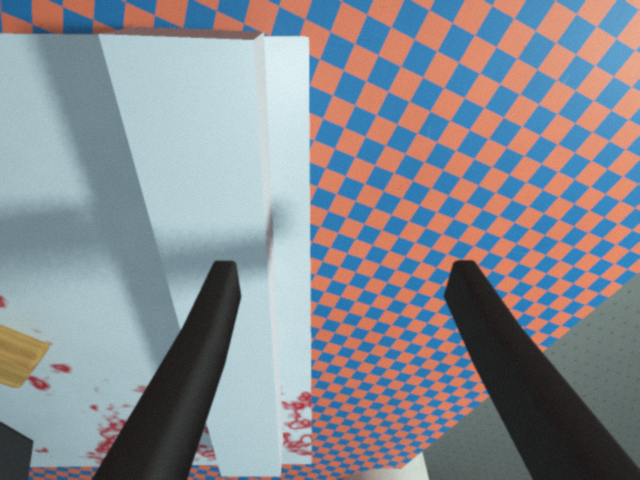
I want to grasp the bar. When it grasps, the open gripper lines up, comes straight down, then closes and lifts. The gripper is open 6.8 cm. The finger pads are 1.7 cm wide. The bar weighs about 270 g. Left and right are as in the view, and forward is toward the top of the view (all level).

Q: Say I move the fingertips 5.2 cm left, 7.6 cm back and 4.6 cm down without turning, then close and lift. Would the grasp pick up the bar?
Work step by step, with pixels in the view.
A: Open fingertips: [177, 329] and [300, 328]
Their height above the table: 0.5 cm
Way in: clear.
The fingers overlap it by 2.0 cm from their tips.
Width at the pads: 4.2 cm
Once gripped, the pads press on it head-on.
Weight: about 270 g
Center of mass: [234, 334], 0.4 cm horizontally from the middle of where it's gripped
The pads can hold that.
Answer: Yes
